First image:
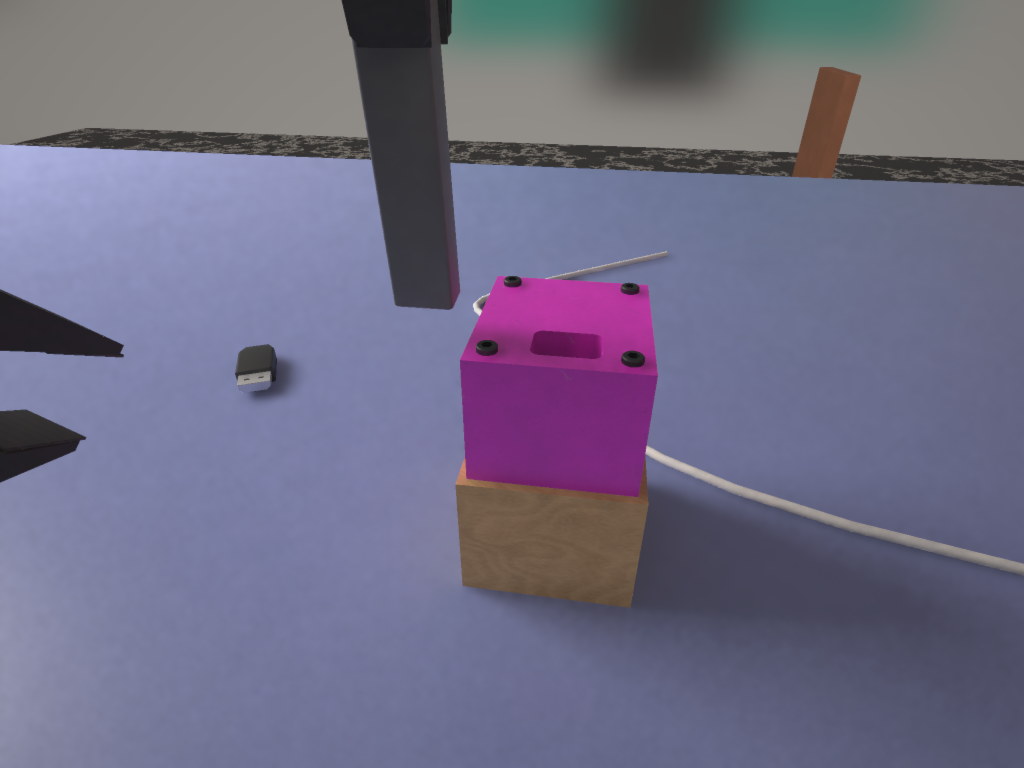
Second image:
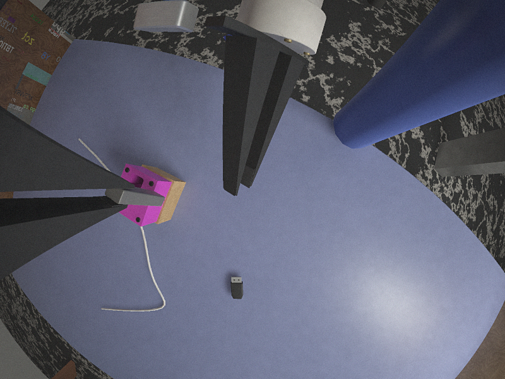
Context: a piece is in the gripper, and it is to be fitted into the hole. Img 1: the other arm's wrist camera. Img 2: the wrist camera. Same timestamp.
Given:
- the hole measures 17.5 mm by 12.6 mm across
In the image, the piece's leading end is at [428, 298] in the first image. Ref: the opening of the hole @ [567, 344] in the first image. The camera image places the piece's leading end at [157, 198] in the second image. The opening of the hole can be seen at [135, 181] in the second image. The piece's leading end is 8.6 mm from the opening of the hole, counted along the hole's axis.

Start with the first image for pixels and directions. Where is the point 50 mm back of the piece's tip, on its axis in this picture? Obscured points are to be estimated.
[401, 76]
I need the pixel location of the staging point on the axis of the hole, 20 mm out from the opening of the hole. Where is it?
[571, 267]
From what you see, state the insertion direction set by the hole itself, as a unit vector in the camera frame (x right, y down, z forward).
[0.00, 0.84, 0.54]
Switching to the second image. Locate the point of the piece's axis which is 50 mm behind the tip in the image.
[130, 194]
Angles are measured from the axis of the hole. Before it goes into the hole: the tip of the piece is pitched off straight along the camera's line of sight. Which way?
Away from the lens
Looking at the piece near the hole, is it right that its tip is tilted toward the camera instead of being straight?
No
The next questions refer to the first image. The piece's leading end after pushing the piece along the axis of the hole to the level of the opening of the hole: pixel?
[430, 329]
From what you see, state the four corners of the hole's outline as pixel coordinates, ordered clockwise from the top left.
[534, 329], [603, 334], [602, 359], [528, 354]
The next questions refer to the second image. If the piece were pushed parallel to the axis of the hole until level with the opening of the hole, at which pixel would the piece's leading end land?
[161, 198]
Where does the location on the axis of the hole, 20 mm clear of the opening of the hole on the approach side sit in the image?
[125, 180]
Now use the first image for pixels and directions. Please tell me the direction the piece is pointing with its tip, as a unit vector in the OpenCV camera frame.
[0.01, 0.78, 0.63]
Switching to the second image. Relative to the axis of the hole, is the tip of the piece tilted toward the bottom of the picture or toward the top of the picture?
down
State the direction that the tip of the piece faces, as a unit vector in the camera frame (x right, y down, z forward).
[-0.05, 0.08, 1.00]
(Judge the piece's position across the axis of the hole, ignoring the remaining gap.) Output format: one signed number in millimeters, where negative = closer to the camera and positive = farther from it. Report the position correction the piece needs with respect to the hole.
31.0
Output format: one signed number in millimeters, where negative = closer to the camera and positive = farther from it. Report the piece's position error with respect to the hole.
-31.0
